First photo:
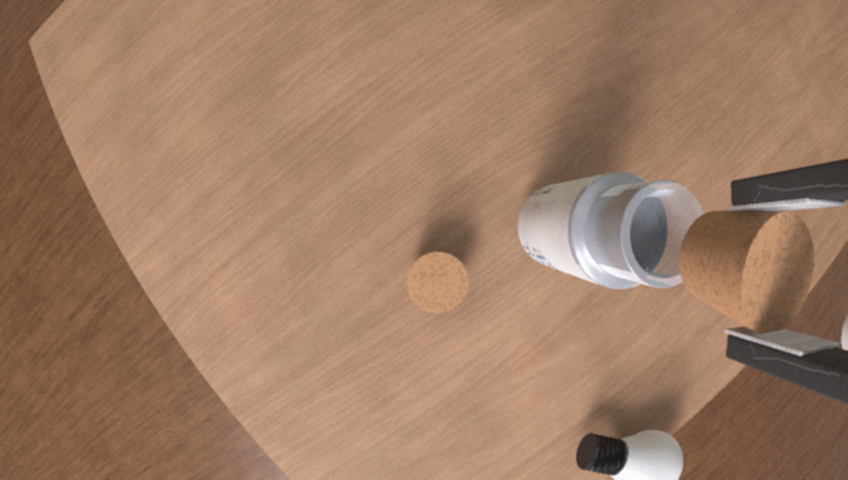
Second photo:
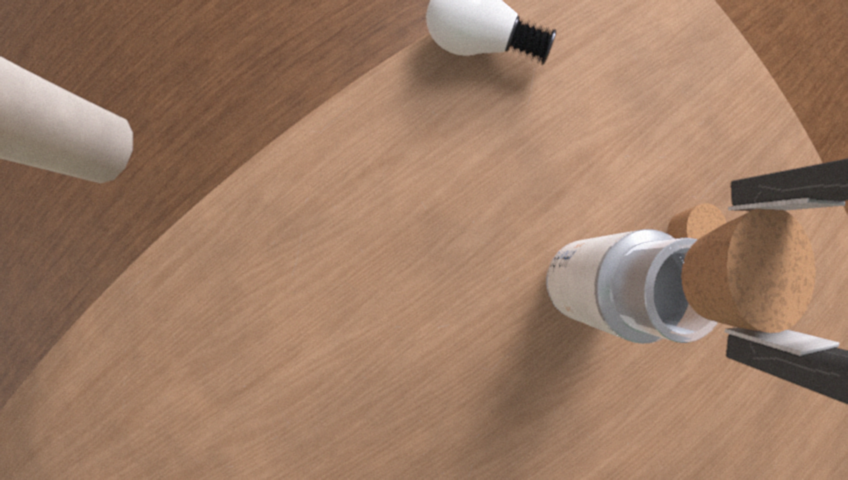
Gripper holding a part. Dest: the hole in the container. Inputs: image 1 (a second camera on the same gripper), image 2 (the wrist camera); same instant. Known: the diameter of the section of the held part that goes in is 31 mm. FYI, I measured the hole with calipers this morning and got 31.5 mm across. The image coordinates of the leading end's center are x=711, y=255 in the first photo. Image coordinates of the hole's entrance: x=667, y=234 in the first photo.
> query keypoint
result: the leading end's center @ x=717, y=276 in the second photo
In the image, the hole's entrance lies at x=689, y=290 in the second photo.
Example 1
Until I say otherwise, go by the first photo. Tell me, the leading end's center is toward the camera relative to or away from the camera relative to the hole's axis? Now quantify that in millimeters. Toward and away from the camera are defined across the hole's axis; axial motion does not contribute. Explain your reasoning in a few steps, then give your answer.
The first photo: leading end at x=711, y=255, hole at x=667, y=234
The second photo: leading end at x=717, y=276, hole at x=689, y=290
Let g be the gap along the axis, d the offset away from the first photo's camera, and s the offset downward in the first photo
s ≈ 5.3 mm
In the first photo it looks 15.5 mm out along the axis: 0.55 g + 0.83 d - 0.02 s = 15.5
In the second photo it looks 9.0 mm out along the axis: 0.54 g - 0.84 d - 0.02 s = 9.0
Solving: g = 22.7 mm, d = 3.8 mm
Final answer: away, 3.8 mm
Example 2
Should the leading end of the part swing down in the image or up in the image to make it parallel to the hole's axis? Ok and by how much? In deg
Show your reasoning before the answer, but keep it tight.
Leading end at x=711, y=255
20 mm back along its center line: x=755, y=267
If it were straight, that would be at x=753, y=261
The difference has a component of 6.1 px down in the image
At about 3.64 px/mm, that's 6.1 / 3.64 = 1.7 mm
Its tail end leans asin(1.7 / 20) = 5° that way, so its leading end points up in the image
Final answer: down, 5°
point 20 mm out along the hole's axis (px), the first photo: x=700, y=236
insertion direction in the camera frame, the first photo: [-0.03, -0.05, 1.00]
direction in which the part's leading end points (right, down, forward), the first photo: [-0.09, -0.14, 0.99]
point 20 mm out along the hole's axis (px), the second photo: x=720, y=293
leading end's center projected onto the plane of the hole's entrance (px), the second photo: x=682, y=275
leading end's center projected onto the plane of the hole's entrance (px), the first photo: x=673, y=250
